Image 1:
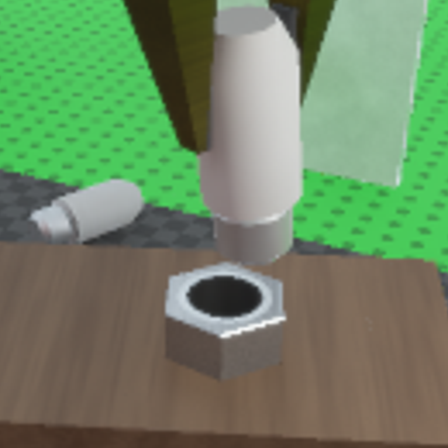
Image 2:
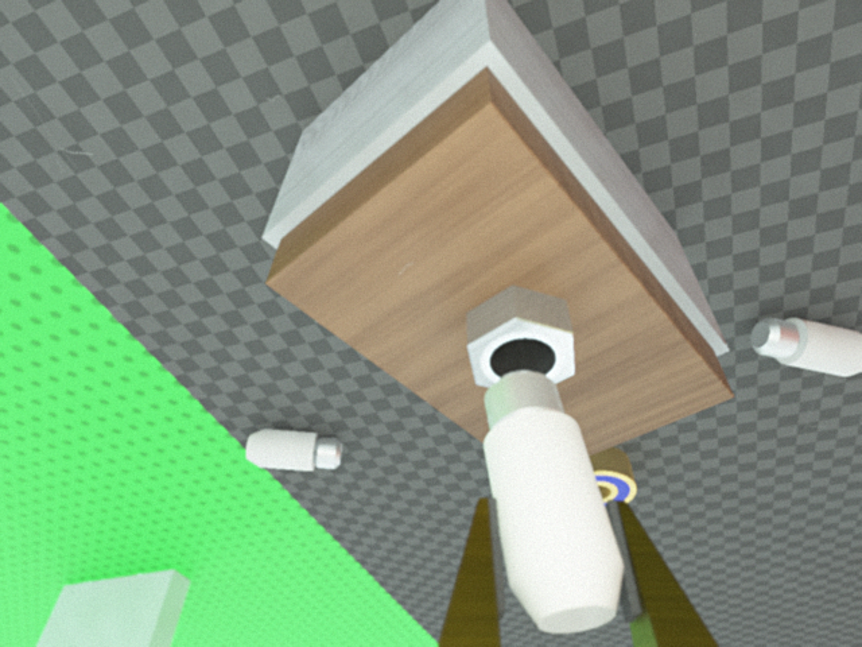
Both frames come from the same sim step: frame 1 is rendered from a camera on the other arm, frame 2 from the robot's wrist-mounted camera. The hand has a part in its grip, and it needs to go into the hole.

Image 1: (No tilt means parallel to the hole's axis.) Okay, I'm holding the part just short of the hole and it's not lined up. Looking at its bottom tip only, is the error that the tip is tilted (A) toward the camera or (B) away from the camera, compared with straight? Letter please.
B
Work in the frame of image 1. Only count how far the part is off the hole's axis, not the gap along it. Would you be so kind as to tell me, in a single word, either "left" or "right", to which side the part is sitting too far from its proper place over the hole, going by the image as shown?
right
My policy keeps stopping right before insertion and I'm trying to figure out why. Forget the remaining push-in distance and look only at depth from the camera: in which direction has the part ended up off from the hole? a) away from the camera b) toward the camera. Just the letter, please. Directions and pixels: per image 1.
b
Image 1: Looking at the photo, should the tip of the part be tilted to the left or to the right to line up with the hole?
To the left.
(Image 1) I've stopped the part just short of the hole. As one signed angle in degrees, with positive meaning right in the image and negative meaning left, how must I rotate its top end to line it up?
5.8°
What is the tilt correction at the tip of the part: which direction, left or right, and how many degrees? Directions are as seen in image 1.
Left, 5.8°
